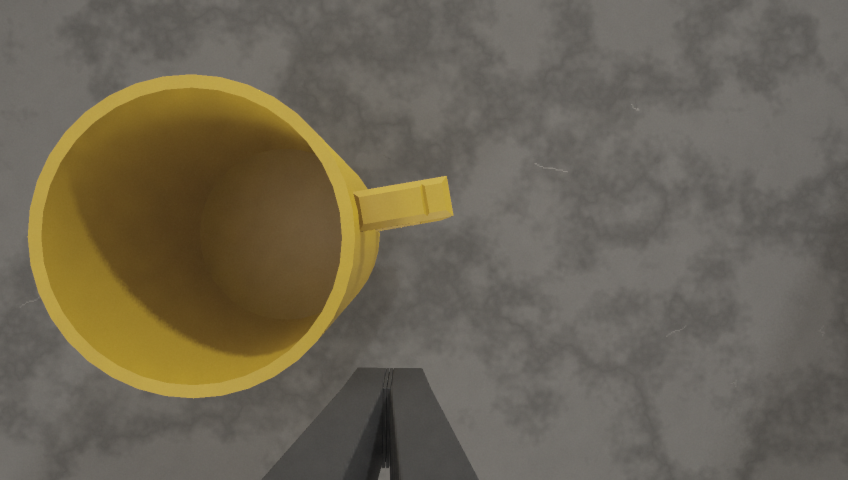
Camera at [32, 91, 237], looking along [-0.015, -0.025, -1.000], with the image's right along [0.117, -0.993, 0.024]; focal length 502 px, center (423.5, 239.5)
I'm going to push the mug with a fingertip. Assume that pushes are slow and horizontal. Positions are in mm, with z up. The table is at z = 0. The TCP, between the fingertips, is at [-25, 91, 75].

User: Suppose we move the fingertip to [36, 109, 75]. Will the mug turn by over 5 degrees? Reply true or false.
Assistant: true
